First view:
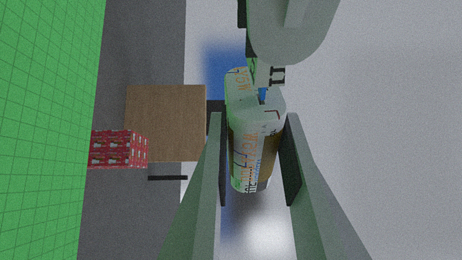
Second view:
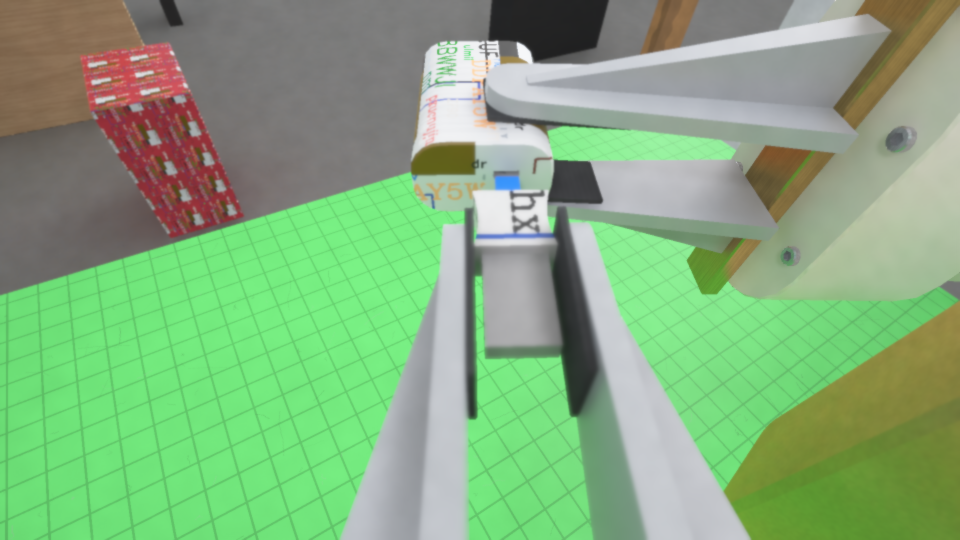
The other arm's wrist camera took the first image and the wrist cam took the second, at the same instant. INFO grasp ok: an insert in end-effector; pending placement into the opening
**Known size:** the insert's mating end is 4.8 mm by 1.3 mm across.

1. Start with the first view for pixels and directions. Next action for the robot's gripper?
It's lined up and straight, so guide it straight in.
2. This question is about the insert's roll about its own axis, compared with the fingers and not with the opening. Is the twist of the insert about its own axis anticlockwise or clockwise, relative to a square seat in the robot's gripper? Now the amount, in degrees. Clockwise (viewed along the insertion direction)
0°
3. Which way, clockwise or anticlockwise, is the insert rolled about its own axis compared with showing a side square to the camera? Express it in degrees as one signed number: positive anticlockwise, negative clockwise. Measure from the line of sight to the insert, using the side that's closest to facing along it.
15
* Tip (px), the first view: (261, 95)
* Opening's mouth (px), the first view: (260, 99)
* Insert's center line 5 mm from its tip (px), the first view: (262, 81)
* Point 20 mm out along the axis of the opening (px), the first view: (268, 34)
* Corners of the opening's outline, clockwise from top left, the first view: (256, 94), (262, 93), (265, 104), (259, 104)
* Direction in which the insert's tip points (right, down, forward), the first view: [0.00, 0.66, 0.75]
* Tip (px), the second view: (506, 178)
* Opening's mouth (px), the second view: (506, 174)
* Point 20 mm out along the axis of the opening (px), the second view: (513, 246)
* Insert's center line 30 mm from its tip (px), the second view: (517, 298)
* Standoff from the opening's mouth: 1.4 mm
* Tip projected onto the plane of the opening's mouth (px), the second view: (506, 174)
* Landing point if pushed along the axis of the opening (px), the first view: (260, 99)
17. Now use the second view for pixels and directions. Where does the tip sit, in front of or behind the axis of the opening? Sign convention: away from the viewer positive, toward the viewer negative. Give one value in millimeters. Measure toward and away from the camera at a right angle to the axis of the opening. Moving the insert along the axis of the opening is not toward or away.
0.0
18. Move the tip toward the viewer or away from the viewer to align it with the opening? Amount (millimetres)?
0.0 mm
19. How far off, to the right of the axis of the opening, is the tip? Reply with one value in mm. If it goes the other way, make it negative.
0.0
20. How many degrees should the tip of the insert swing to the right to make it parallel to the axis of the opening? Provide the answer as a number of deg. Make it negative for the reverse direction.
0
